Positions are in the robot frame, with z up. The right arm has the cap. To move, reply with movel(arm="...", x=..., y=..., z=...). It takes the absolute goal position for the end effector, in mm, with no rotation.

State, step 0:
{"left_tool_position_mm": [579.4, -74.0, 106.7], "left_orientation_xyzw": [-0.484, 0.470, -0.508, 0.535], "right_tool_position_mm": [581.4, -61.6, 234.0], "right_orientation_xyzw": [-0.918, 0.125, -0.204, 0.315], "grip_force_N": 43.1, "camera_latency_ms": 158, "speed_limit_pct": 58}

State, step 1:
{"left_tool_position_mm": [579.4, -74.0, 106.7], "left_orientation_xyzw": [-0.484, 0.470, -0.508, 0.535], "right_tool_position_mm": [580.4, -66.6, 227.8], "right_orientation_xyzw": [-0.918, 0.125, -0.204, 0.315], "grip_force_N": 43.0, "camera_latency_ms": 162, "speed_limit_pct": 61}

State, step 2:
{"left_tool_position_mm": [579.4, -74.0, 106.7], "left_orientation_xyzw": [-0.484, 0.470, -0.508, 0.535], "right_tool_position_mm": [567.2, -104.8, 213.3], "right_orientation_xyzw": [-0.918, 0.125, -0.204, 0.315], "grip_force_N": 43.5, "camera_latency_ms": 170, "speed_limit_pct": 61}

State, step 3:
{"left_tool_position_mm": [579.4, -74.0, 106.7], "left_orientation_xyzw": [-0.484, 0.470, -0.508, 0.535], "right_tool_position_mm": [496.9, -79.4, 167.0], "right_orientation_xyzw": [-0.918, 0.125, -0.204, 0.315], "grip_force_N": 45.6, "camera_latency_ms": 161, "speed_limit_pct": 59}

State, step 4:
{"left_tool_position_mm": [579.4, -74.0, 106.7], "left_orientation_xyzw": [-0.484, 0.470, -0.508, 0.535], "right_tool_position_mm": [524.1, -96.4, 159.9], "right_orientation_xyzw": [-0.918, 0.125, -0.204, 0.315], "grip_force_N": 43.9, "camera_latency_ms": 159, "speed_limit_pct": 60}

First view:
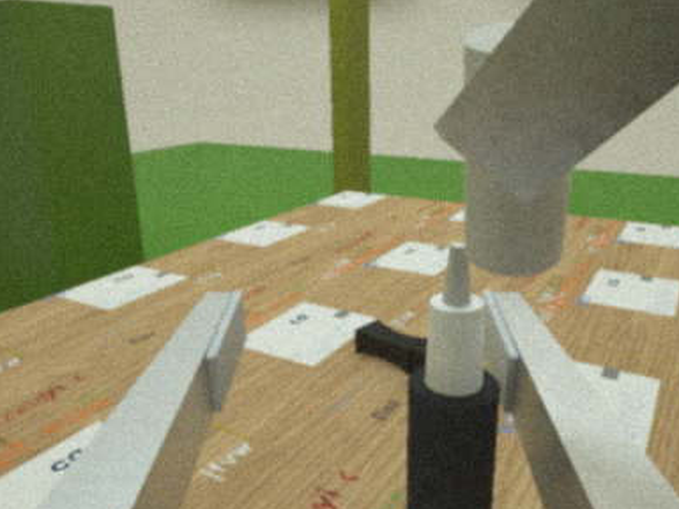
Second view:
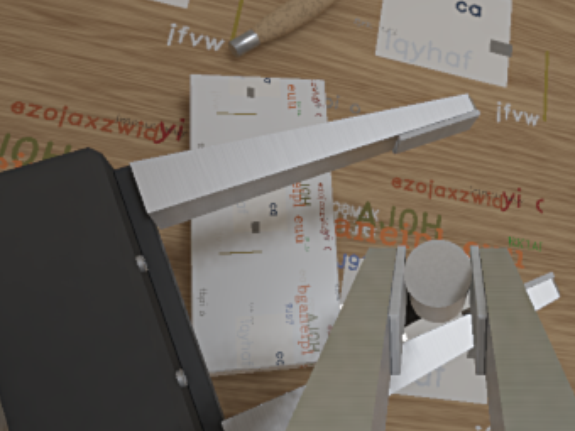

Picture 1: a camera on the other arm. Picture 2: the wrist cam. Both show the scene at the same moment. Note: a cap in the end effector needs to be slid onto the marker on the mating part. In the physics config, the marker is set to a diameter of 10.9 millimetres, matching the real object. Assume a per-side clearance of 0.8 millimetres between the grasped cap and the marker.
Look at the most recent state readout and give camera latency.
159 ms

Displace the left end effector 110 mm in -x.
movel(arm="left", x=469.4, y=-74.0, z=106.7)

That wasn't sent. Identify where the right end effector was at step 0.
[581.4, -61.6, 234.0]

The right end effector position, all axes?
[524.1, -96.4, 159.9]
